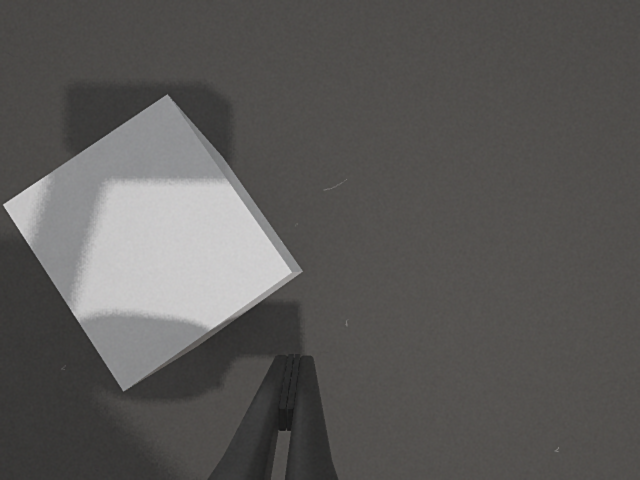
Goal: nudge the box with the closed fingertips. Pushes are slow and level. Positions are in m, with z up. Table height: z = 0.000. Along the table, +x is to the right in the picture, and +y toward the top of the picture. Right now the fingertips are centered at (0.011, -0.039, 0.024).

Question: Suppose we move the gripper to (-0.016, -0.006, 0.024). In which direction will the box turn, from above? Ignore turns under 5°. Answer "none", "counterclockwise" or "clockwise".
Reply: none
